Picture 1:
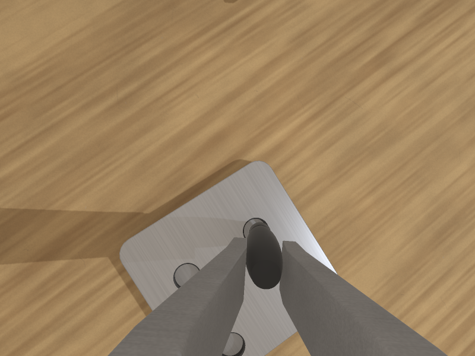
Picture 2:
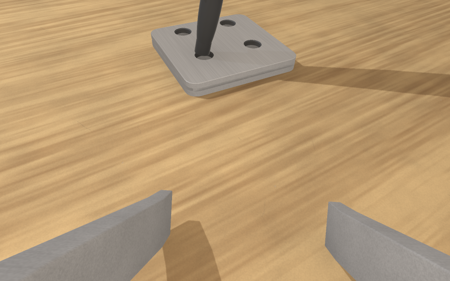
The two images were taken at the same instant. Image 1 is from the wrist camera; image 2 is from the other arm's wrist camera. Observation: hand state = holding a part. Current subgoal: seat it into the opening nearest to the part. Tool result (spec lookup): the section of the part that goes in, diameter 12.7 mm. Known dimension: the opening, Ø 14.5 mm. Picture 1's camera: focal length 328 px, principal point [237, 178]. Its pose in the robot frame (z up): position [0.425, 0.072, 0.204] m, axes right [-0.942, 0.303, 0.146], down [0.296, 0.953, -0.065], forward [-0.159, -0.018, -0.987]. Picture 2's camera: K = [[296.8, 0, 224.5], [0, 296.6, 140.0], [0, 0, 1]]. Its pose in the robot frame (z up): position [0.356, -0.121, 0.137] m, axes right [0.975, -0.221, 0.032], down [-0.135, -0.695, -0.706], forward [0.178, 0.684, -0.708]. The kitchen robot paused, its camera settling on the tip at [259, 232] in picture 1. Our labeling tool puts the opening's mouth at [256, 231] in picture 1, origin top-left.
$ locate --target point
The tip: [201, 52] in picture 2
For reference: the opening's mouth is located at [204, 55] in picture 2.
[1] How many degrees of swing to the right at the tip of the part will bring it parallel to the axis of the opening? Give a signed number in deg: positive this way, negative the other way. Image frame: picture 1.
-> -10
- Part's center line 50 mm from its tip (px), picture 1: [263, 258]
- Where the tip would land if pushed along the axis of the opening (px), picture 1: [259, 232]
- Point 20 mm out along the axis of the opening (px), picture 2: [203, 31]
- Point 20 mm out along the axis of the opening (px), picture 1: [263, 234]
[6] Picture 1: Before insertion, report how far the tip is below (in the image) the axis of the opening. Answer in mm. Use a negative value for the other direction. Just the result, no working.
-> 0.8
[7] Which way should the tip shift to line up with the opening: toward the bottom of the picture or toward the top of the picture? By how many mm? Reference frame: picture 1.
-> Up, 0.8 mm
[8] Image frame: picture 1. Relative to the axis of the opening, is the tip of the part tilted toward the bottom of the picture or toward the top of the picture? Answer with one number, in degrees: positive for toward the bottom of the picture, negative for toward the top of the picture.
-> -7
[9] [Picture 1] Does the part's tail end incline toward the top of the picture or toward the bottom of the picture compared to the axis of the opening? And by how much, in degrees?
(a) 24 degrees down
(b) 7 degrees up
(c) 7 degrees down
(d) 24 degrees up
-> c
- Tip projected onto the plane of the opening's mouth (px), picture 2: [201, 54]
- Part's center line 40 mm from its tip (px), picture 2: [211, 2]
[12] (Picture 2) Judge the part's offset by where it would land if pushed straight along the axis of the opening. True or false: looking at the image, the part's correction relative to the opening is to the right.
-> True
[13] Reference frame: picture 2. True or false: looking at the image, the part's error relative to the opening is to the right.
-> False
